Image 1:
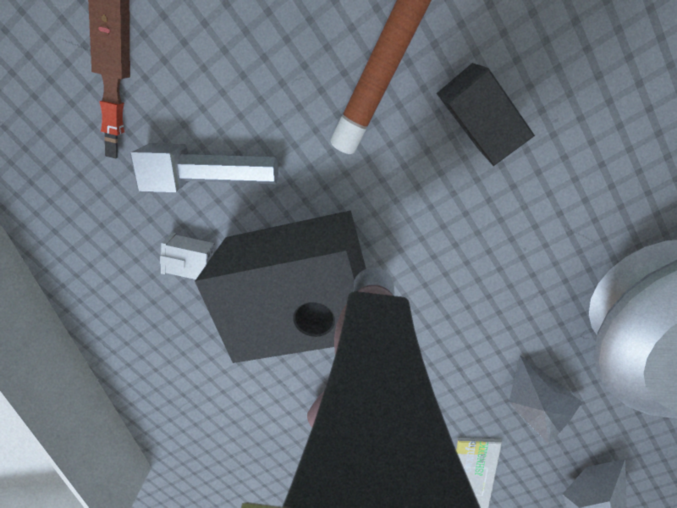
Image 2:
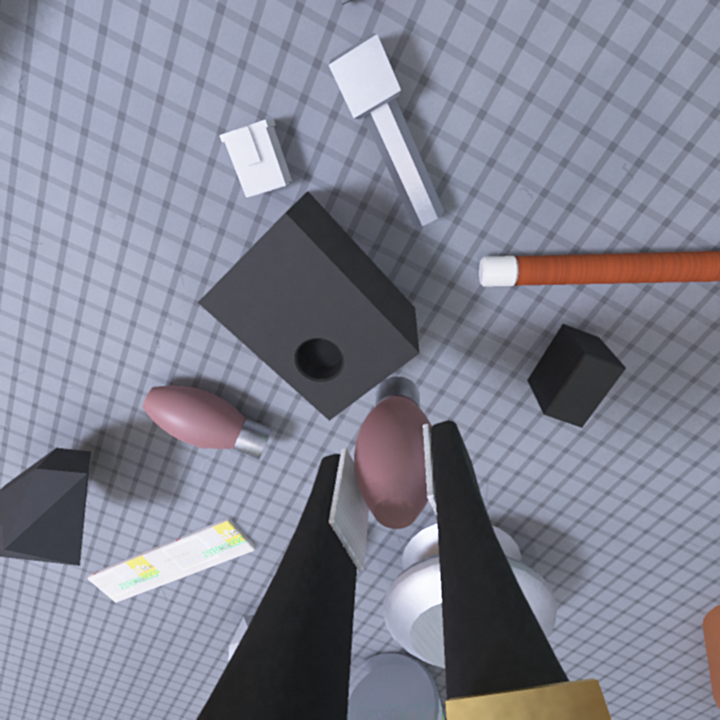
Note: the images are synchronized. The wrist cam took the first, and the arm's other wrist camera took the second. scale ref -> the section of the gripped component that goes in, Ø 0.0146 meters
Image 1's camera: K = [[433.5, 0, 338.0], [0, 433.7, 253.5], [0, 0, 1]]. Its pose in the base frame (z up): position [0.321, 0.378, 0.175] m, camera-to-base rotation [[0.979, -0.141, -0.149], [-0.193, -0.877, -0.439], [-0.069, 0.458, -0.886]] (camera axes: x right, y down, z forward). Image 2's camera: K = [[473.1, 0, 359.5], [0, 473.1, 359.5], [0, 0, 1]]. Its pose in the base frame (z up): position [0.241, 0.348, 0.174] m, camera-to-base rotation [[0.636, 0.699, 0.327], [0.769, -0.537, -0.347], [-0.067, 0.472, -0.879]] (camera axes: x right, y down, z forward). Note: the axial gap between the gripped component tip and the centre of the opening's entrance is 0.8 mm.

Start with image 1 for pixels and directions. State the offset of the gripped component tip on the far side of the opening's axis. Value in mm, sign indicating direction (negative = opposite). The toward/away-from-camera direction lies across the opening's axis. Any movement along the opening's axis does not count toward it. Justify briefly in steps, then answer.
Image 1: leading end at (373,284), opening at (314,319)
Image 2: leading end at (397,394), opening at (319,360)
Let g be the gap along the axis, d the offset away from image 1's camera, and s the offset to the right in image 1
s ≈ 20.8 mm
In image 1 it looks -16.5 mm out along the axis: 0.6 g + 0.8 d - 0.08 s = -16.5
In image 2 it looks 28.1 mm across the axis (right is positive): -0.76 d + 0.65 s = 28.1
Solving: g = 0.9 mm, d = -19.2 mm
=> -19.2
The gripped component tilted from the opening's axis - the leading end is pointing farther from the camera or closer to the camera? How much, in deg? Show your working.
If it were straight, the gripped component would be seen about 31° from end-on
It's seen about 32° from end-on
Its back end leans 32 - 31 = 1° farther from the camera, so its leading end points closer to the camera
=> Closer, 1 degree
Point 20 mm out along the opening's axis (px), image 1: (307,354)
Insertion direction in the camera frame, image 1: [0.07, -0.46, 0.89]
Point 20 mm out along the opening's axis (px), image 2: (309,393)
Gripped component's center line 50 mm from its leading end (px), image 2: (395,504)
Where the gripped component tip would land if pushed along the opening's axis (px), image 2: (397,392)
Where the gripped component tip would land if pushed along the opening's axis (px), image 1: (373,283)
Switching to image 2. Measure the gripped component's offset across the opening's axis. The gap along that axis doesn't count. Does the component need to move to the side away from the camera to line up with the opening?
No
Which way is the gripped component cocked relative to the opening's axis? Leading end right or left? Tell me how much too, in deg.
Right, 1 degree
